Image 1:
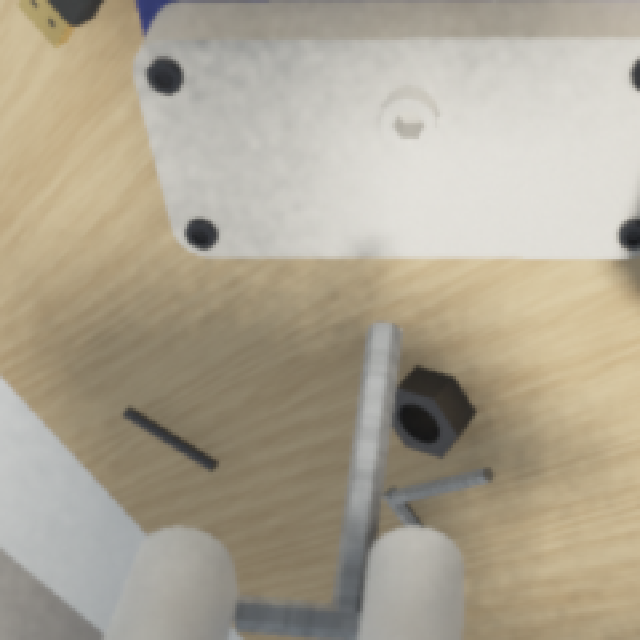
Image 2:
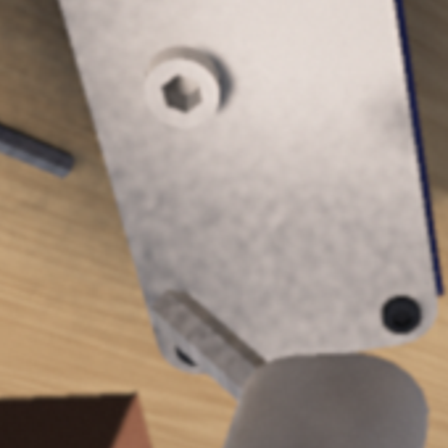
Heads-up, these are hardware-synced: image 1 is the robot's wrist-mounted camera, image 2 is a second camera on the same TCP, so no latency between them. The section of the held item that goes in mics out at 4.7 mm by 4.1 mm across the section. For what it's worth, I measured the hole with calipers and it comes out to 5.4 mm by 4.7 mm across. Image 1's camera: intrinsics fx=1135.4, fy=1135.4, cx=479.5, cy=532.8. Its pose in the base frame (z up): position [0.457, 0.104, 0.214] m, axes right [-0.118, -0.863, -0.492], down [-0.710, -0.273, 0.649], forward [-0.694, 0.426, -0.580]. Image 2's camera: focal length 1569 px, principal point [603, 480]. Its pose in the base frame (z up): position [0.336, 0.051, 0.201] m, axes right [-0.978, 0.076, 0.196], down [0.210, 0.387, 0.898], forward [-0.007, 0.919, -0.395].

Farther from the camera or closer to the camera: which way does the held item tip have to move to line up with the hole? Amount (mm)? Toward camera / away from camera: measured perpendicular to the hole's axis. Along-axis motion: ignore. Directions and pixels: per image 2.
farther, 0.8 mm

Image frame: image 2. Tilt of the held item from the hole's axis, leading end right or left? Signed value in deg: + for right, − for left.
-30

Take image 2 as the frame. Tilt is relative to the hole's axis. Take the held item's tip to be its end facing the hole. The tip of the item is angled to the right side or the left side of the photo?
It is angled to the left side.

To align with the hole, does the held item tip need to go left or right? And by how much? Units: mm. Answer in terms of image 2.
right, 0.3 mm

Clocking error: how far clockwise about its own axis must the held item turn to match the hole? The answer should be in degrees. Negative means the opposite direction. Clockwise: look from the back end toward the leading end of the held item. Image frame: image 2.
-1
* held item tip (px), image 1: [385, 327]
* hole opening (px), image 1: [408, 125]
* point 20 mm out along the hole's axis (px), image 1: [399, 190]
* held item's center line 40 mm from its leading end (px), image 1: [347, 626]
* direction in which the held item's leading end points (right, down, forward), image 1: [0.10, -0.97, 0.21]
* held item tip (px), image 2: [169, 307]
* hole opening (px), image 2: [181, 94]
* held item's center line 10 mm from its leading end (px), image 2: [221, 353]
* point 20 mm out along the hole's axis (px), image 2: [179, 164]
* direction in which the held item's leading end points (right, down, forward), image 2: [-0.66, -0.51, 0.56]
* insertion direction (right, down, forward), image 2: [-0.19, -0.60, 0.77]
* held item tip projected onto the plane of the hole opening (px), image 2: [179, 87]
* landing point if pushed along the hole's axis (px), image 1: [413, 124]

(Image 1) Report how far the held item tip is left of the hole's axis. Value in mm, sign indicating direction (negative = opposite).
-0.8
